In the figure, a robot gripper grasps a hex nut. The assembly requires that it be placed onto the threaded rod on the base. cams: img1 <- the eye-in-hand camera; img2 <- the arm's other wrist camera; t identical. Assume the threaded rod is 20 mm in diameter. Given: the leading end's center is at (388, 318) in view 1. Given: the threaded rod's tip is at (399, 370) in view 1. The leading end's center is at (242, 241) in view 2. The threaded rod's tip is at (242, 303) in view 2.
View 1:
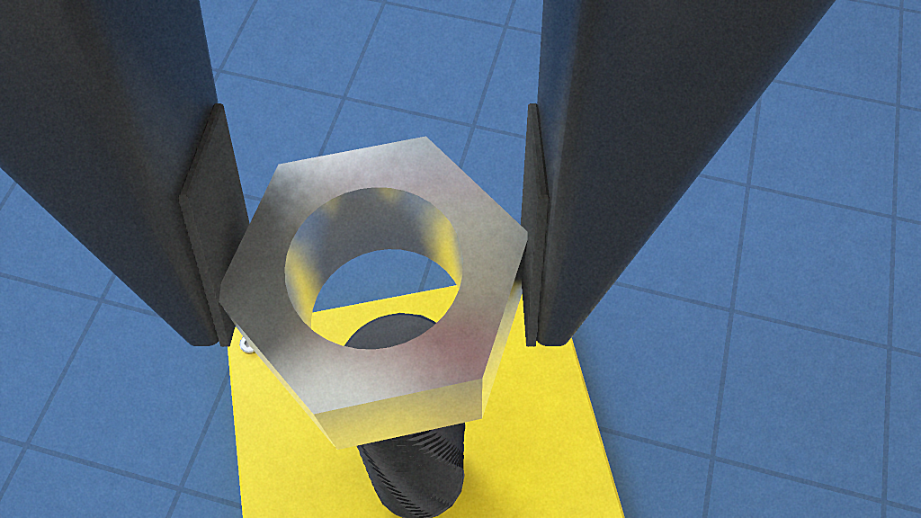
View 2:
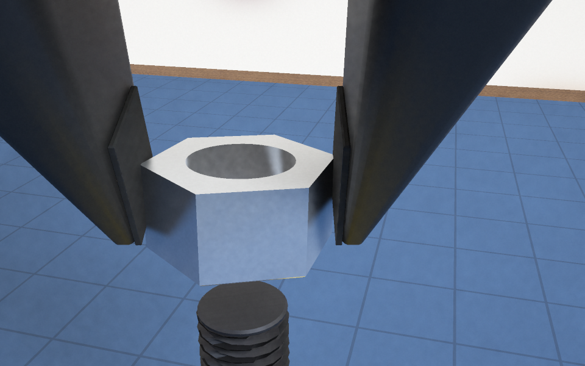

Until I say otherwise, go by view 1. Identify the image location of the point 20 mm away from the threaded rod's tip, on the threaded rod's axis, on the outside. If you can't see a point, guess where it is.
(390, 315)

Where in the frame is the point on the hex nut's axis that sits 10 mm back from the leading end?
(380, 288)

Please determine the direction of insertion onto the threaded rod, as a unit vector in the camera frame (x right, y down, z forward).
[0.00, 0.47, 0.88]

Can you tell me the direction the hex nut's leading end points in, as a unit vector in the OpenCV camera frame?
[0.02, 0.43, 0.90]

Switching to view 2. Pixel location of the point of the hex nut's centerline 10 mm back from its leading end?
(241, 194)

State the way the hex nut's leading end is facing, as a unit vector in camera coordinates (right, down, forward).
[-0.02, 0.93, 0.36]

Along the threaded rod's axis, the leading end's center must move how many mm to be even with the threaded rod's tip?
16 mm

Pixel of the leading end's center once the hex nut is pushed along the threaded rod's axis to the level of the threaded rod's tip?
(244, 307)

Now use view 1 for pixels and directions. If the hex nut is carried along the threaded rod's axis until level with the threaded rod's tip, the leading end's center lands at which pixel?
(396, 361)

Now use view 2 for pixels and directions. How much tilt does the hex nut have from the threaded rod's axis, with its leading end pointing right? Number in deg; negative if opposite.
-1

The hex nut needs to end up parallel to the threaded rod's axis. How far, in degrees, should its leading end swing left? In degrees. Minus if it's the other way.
-1

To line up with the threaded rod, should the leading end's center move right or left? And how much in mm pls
0 mm

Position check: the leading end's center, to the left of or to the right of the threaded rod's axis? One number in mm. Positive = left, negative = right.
0

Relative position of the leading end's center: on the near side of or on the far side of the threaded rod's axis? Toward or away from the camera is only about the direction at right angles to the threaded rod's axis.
near side

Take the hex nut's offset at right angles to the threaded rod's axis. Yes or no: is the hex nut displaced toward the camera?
Yes

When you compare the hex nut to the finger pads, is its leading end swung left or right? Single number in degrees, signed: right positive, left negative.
-1

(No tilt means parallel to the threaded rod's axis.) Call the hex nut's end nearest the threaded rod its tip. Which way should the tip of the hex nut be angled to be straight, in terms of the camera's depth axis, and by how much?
Away from the camera, 2°
